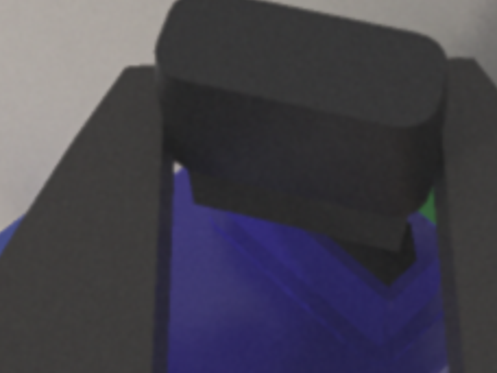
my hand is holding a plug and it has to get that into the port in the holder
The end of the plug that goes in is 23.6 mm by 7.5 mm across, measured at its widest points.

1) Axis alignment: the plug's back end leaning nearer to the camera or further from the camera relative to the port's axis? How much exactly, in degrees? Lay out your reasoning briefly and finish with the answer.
Leading end at (304, 199)
20 mm back along its center line: (301, 102)
If it were straight, that would be at (311, 93)
The difference has a component of 10.3 px nearer to the camera
At about 8.14 px/mm, that's 10.3 / 8.14 = 1.3 mm
Its back end leans asin(1.3 / 20) = 4° that way, so its leading end points further from the camera
So: Nearer, 4°

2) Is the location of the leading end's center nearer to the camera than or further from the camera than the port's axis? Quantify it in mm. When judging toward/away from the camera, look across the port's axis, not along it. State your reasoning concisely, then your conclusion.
Leading end at (304, 199), port at (335, 201)
Gap along the axis ≈ 6.1 mm
Pushed straight in, it lands at (302, 227)
Its miss has a component of 29.2 px nearer to the camera
Scale that way ≈ 7.32 px/mm
Offset = 29.2 / 7.32 = 4.0 mm
So: Nearer, 4.0 mm

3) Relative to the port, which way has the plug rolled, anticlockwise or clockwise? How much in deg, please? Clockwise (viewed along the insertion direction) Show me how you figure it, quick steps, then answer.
Across its leading end, its midline runs from (203, 176) to (406, 223)
Matched to the port, that would run from (230, 137) to (381, 265)
So it's rolled about 29° anticlockwise
So: Anticlockwise, 29°

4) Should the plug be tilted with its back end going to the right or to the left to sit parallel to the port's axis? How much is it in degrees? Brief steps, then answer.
Leading end at (304, 199)
20 mm back along its center line: (301, 102)
If it were straight, that would be at (311, 93)
The difference has a component of 8.7 px to the left
At about 10.13 px/mm, that's 8.7 / 10.13 = 0.9 mm
Its back end leans asin(0.9 / 20) = 3° that way, so its leading end points to the right
So: Right, 3°

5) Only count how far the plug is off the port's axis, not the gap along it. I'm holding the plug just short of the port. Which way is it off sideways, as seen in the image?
Left.

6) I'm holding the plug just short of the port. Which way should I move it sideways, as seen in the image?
Right.
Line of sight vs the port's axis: 32°
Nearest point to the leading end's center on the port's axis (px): (338, 173)
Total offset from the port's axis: 5.3 mm
